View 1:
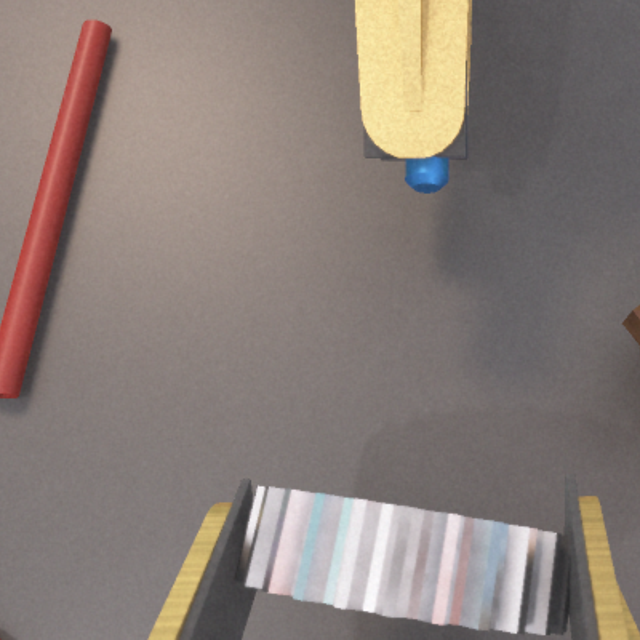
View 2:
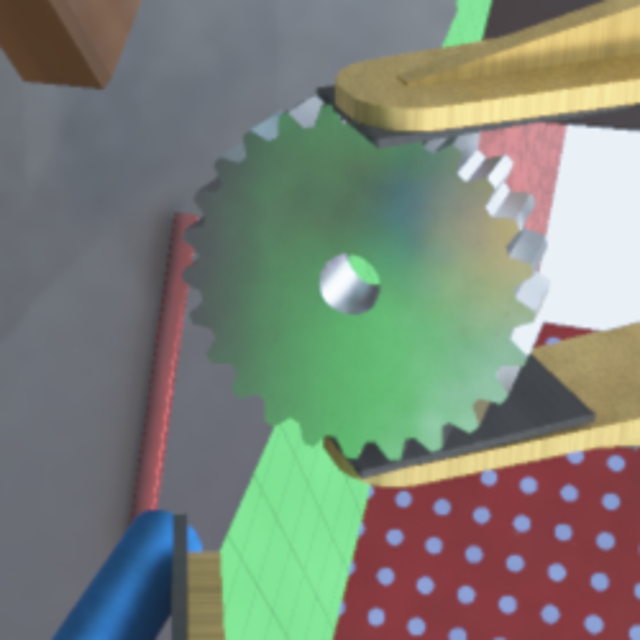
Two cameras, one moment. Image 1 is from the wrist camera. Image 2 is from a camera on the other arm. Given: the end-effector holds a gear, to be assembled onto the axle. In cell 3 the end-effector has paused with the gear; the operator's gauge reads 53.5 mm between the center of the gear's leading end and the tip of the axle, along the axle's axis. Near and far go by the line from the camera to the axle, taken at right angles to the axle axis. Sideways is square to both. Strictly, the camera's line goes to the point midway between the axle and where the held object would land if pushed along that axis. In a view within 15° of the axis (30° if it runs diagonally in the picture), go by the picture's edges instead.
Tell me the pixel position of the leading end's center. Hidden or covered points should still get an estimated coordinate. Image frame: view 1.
[416, 513]

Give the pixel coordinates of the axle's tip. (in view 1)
[426, 188]

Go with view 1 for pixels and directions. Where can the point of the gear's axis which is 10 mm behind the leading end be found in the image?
[404, 586]

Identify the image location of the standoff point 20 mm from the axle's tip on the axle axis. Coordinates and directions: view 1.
[424, 298]

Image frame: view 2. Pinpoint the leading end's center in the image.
[349, 284]

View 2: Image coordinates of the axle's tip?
[172, 534]

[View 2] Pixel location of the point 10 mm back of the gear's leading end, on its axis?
[370, 261]

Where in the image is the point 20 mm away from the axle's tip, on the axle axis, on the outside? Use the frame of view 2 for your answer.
[245, 420]

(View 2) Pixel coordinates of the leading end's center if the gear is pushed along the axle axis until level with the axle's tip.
[189, 542]

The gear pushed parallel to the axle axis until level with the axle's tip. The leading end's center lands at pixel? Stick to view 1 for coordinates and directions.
[423, 184]

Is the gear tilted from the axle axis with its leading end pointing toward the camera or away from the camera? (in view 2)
Toward

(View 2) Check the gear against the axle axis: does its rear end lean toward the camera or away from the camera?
Away

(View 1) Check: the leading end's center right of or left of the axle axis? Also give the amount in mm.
1 mm left

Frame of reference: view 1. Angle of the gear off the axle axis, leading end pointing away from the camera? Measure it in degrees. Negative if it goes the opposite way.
-1
